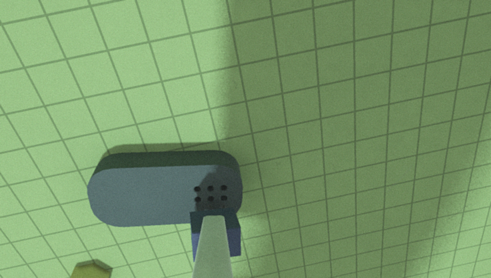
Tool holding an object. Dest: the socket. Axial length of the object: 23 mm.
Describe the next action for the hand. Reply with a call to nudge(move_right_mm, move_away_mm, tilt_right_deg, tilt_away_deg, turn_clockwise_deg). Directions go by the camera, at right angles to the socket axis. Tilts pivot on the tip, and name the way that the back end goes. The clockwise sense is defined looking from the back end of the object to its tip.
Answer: nudge(0.6, -7.8, -5, 12, 0)

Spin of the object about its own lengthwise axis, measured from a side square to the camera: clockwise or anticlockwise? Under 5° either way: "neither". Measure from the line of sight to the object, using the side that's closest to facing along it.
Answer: clockwise

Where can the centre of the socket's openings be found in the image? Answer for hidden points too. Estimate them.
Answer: (210, 194)

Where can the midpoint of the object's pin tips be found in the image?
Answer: (209, 212)

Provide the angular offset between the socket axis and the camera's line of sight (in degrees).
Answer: 38°

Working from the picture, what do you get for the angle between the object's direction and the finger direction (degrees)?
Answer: 20°

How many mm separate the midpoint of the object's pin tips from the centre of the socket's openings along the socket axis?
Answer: 1 mm

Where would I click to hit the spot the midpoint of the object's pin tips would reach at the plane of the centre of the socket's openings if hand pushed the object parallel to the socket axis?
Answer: (209, 209)
